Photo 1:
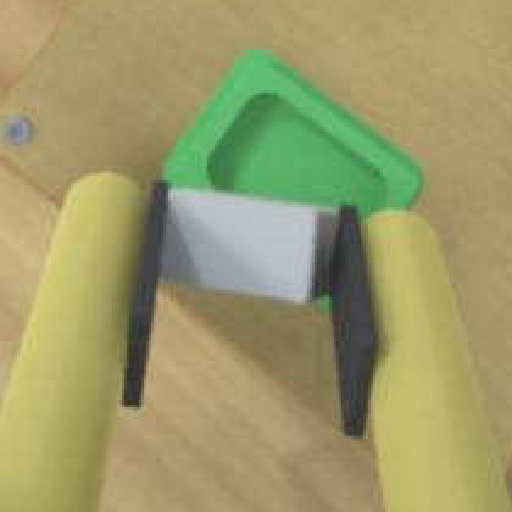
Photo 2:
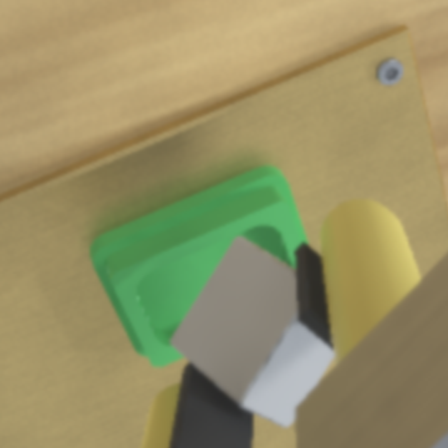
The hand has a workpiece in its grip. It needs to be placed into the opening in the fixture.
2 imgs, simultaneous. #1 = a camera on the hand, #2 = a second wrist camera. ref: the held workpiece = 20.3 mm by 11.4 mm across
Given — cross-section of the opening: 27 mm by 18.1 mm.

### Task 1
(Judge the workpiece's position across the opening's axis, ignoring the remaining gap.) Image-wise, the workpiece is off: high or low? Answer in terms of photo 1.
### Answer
Low

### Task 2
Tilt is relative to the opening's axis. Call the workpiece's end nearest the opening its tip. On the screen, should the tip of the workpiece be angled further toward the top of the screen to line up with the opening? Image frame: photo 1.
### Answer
Yes

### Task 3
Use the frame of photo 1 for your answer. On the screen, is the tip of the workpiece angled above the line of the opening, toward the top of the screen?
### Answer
No

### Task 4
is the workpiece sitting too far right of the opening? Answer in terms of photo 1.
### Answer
no

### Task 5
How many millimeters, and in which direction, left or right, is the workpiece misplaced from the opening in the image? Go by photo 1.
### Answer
5 mm, left

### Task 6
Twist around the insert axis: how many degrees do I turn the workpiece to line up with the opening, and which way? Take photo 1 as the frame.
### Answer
30°, clockwise

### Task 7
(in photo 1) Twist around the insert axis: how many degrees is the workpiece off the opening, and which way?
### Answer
30°, counterclockwise

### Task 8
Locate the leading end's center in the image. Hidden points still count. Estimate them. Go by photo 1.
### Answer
(272, 241)

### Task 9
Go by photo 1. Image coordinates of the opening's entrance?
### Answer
(297, 179)

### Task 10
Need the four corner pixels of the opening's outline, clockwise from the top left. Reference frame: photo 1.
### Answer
(261, 80), (398, 184), (334, 282), (195, 174)

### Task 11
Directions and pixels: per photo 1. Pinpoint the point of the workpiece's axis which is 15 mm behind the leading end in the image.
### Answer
(247, 243)

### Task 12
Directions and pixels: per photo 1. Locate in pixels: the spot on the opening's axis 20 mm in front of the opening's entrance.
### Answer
(309, 193)

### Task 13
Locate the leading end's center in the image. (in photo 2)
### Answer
(225, 301)

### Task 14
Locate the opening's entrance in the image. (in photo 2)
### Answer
(218, 287)

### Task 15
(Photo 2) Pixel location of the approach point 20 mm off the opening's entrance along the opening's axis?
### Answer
(252, 359)

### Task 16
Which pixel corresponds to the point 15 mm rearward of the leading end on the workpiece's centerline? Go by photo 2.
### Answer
(277, 340)

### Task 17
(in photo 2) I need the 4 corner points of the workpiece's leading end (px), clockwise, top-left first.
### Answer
(236, 236), (279, 262), (215, 364), (169, 341)

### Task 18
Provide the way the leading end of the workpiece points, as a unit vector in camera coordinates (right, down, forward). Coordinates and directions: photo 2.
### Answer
[-0.55, -0.34, 0.77]

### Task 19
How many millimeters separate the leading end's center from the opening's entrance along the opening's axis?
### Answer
14 mm

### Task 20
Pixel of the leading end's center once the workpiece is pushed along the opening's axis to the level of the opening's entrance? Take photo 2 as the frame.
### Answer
(202, 251)

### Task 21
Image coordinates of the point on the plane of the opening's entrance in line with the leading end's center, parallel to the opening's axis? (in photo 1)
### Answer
(266, 227)

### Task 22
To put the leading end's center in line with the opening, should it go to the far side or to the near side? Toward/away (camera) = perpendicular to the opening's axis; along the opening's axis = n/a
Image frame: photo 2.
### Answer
Far side

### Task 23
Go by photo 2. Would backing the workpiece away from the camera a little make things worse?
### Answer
No
